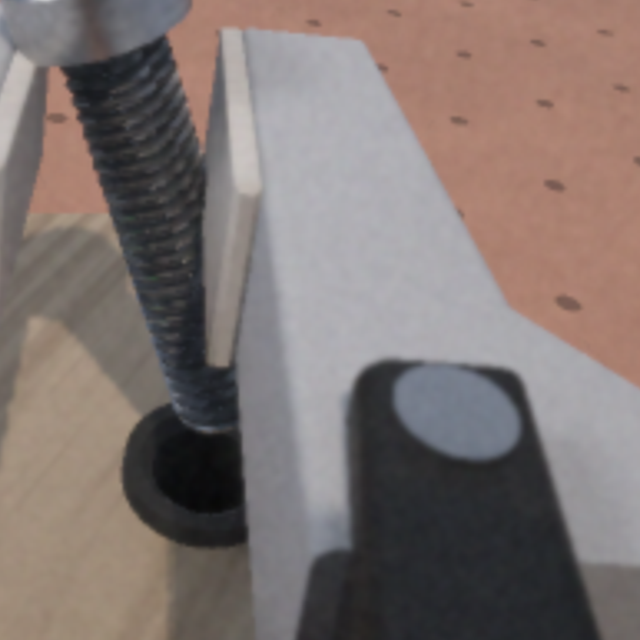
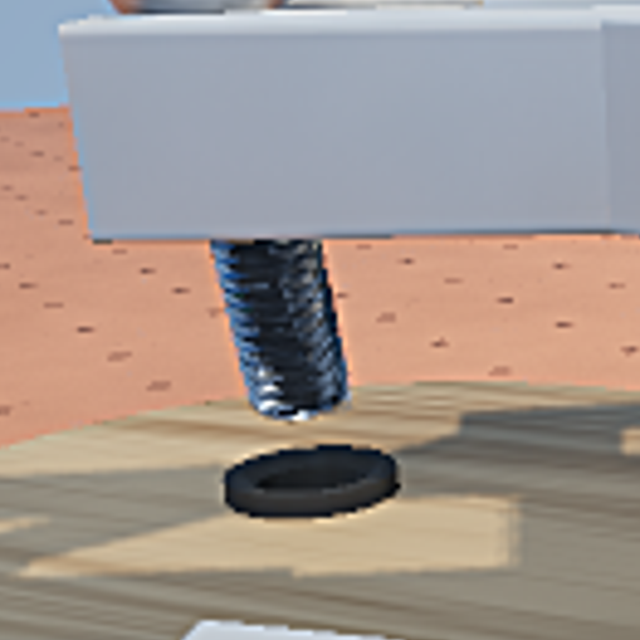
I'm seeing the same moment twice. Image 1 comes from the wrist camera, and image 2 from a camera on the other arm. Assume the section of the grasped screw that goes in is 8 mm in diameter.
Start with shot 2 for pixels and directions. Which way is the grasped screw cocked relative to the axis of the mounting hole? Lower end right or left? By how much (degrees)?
Right, 5°

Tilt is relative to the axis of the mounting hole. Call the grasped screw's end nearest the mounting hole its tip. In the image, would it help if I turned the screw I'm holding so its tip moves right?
No

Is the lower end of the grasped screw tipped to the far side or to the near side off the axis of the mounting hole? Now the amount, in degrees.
Far side, 21°

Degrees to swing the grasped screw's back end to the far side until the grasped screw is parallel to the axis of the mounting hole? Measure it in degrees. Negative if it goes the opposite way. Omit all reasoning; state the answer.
21

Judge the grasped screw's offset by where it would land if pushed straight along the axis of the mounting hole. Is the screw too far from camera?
Yes

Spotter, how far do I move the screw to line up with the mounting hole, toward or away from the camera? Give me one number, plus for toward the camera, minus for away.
+0.7 mm

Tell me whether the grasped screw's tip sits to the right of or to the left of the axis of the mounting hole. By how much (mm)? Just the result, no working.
Left, 0.2 mm
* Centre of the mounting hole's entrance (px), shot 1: x=206, y=459
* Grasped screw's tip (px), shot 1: x=223, y=397
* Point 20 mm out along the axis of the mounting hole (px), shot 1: x=239, y=249
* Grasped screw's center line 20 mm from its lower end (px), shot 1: x=155, y=181
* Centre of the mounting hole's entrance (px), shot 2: x=311, y=470
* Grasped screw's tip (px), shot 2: x=300, y=392
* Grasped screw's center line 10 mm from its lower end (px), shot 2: x=275, y=283
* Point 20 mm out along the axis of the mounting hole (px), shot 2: x=281, y=213
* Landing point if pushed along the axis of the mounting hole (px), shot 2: x=308, y=467
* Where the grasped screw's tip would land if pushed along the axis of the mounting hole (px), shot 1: x=214, y=457

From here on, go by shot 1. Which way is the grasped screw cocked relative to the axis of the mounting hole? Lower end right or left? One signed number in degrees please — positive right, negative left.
21

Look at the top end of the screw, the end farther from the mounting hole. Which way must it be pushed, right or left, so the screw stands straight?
Right
